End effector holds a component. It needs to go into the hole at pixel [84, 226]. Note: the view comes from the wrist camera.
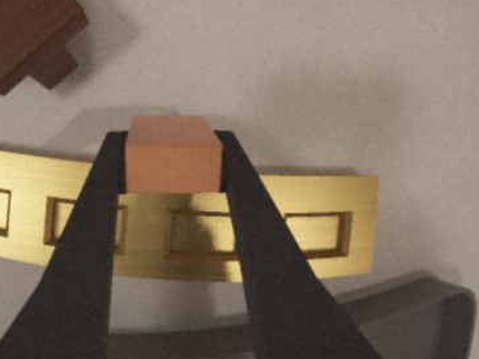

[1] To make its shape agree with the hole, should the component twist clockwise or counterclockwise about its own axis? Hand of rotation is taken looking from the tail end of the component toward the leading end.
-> clockwise
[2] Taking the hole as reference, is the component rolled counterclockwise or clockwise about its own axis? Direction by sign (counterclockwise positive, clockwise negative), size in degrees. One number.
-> 5
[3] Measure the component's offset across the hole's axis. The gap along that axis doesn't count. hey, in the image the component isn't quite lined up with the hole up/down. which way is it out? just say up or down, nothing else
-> up
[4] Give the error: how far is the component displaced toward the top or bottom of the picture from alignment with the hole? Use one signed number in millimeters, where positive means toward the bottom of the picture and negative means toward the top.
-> -31.0 mm
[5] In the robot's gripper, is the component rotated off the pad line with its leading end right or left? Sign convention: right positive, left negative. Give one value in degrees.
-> 0
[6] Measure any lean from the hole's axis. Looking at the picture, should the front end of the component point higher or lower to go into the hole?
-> lower
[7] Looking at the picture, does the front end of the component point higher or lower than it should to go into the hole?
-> higher
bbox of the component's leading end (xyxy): [134, 116, 200, 149]
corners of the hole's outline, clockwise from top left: (51, 202), (121, 211), (118, 249), (48, 240)
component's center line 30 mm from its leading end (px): (172, 164)
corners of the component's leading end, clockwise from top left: (134, 116), (200, 116), (199, 149), (134, 149)
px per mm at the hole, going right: 3.0
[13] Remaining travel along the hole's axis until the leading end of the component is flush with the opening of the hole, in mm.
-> Can't tell exactly from nearly end-on: about 0 to 10 mm. A side view would help.
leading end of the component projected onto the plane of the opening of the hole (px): (166, 134)
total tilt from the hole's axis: 19°
